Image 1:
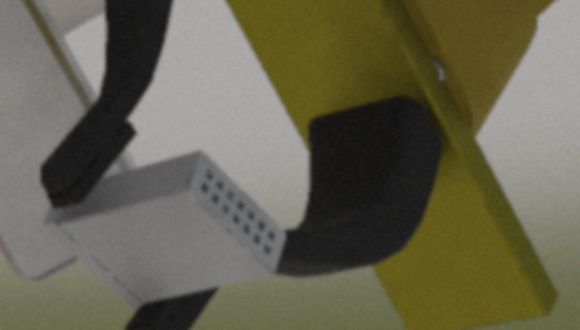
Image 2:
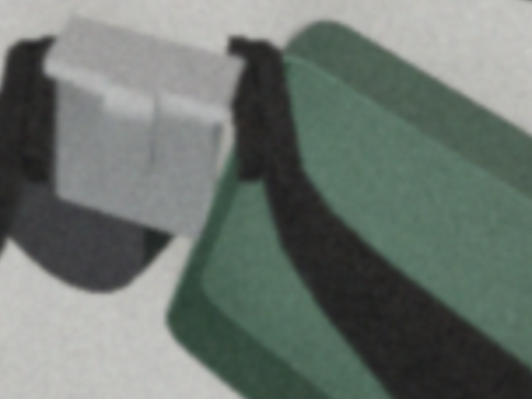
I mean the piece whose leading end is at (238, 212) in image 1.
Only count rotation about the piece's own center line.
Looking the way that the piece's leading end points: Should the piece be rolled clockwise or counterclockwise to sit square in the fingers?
Counterclockwise
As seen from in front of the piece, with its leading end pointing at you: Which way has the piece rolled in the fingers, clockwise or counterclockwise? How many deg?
Counterclockwise, 18°
